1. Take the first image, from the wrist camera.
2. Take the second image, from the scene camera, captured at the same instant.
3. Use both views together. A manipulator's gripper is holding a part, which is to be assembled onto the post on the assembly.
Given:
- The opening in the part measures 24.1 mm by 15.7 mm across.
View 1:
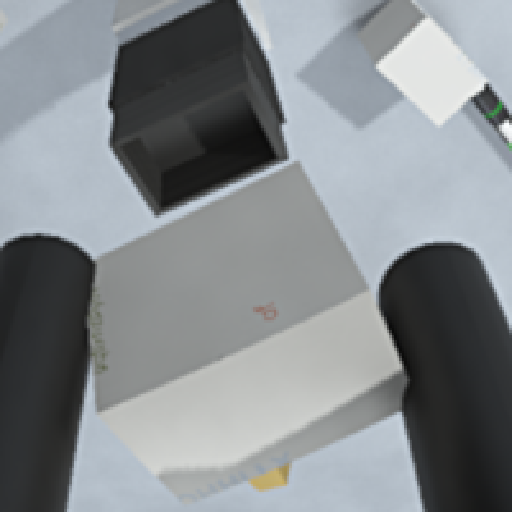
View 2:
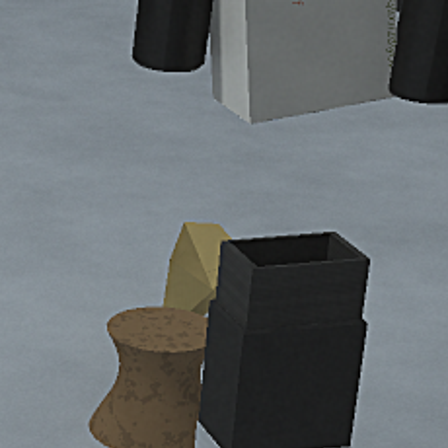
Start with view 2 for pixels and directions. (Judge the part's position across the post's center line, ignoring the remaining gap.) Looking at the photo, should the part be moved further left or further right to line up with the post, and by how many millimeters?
Further right, 2 mm
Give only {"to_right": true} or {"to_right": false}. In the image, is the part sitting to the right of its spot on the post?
{"to_right": false}
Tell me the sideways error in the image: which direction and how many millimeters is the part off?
Left, 2 mm
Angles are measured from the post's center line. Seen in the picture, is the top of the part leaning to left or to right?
left
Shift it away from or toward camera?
Away
